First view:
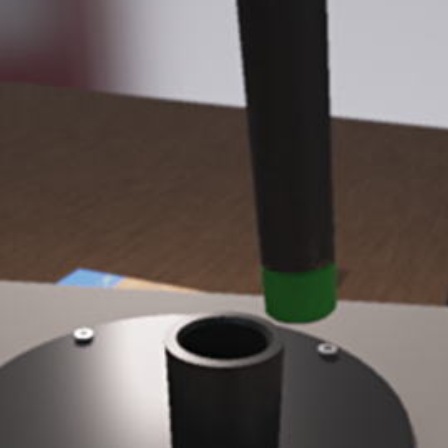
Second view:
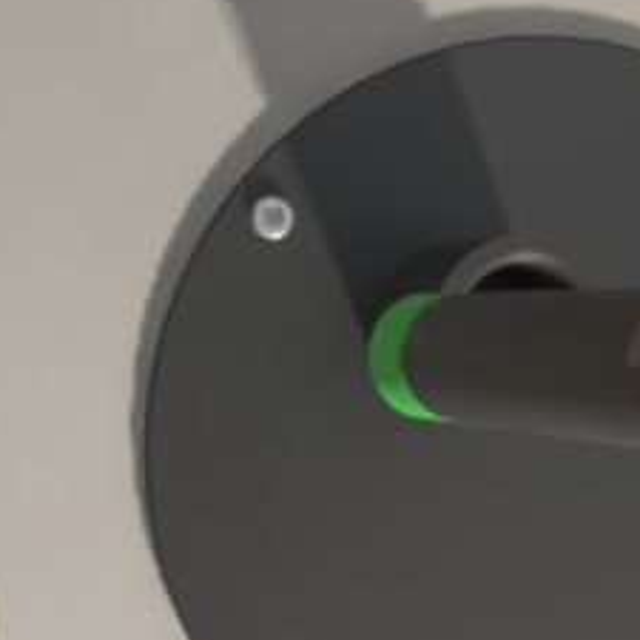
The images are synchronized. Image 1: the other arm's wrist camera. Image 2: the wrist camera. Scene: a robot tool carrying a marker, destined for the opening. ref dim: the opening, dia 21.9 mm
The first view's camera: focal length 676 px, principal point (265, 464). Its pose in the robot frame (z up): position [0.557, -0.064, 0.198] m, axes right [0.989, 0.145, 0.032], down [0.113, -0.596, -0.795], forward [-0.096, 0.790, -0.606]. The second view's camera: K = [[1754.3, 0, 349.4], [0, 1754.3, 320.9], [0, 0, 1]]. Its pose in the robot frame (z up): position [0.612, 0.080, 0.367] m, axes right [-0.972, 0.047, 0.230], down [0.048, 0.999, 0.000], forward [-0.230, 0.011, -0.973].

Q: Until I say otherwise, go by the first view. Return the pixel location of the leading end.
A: (300, 311)
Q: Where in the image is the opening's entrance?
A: (224, 336)
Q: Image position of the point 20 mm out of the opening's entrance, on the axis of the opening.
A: (224, 258)
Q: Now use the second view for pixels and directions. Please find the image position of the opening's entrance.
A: (529, 335)
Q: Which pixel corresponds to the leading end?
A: (423, 355)
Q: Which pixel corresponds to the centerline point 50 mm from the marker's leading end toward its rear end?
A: (593, 364)
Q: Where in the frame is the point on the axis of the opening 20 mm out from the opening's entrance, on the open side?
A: (577, 336)
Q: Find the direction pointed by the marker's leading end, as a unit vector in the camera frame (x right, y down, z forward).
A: [-0.35, 0.00, 0.94]
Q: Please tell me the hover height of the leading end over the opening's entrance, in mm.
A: 8 mm
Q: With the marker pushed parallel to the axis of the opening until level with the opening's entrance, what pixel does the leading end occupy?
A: (409, 354)
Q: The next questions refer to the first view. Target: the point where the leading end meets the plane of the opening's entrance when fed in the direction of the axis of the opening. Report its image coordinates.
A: (298, 340)
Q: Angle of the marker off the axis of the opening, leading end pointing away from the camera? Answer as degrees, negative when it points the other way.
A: -1
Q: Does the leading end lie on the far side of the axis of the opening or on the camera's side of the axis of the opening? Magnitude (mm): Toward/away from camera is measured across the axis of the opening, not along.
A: Camera's side, 1 mm
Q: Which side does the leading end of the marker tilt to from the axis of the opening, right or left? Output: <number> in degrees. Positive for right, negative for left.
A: 7
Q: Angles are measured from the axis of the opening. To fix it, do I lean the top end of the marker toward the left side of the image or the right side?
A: Right side
